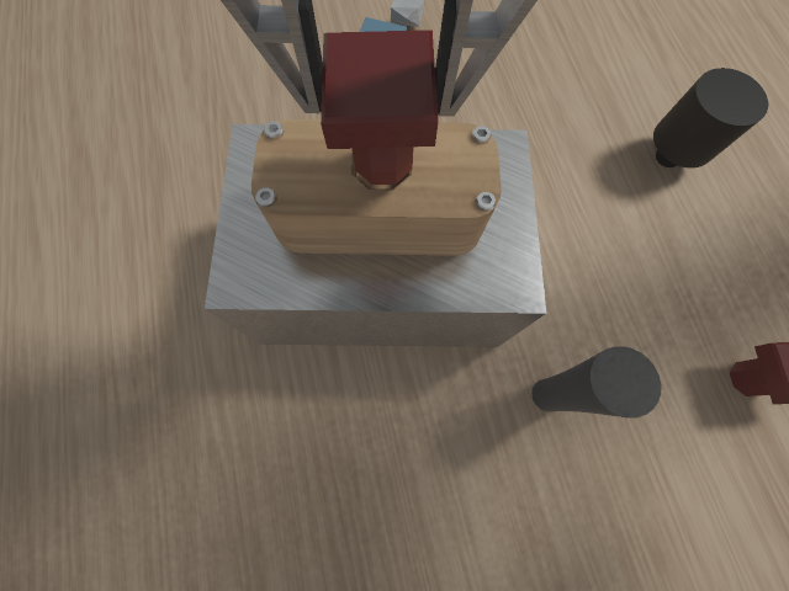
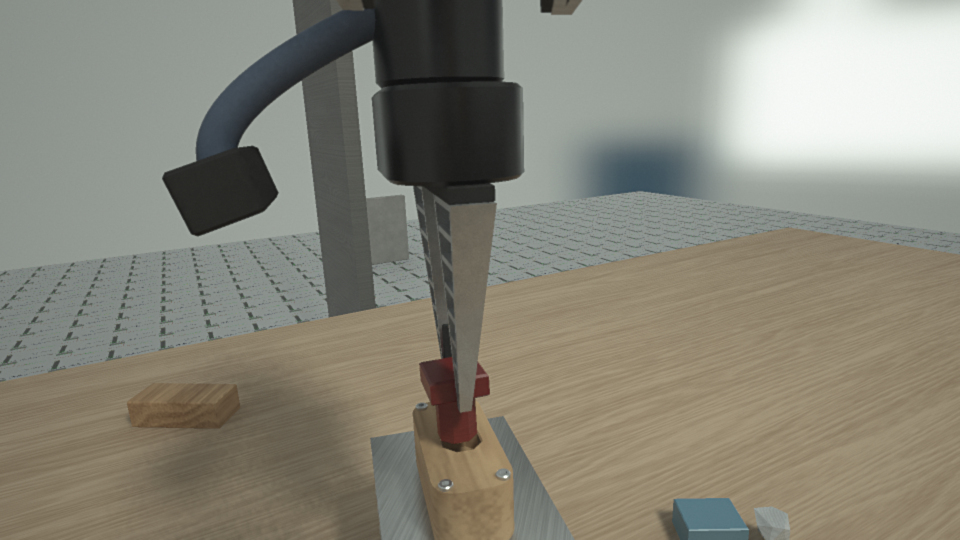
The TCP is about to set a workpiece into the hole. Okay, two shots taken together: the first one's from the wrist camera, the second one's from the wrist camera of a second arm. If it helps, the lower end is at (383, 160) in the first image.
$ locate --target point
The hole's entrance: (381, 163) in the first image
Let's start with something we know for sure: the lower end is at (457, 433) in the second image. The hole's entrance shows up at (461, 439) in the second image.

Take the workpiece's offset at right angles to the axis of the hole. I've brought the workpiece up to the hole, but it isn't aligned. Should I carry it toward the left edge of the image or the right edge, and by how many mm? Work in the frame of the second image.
The right edge, 1.6 mm
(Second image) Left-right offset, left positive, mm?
1.6 mm
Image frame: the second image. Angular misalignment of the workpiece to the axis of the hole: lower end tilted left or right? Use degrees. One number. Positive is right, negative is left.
+1
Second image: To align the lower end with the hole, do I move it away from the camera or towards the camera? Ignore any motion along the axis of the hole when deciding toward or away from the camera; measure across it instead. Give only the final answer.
Away
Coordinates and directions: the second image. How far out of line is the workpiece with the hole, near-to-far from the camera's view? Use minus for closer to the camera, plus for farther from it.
-1.0 mm
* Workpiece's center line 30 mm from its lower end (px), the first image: (379, 84)
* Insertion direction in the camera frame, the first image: [-0.02, 0.29, 0.96]
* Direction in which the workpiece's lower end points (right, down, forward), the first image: [0.01, 0.28, 0.96]
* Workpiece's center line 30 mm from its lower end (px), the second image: (453, 375)
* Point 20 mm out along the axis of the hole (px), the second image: (459, 401)
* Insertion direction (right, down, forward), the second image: [0.04, 0.96, 0.26]
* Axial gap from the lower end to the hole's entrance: 3.9 mm
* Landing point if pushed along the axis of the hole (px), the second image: (457, 441)
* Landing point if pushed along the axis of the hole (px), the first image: (383, 168)
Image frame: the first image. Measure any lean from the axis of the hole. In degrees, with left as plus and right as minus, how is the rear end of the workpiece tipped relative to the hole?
+2°
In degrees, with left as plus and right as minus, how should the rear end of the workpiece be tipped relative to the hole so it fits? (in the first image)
-2°
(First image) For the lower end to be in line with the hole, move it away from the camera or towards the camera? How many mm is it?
Away, 1.7 mm
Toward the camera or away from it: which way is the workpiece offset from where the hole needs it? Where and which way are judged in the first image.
Toward
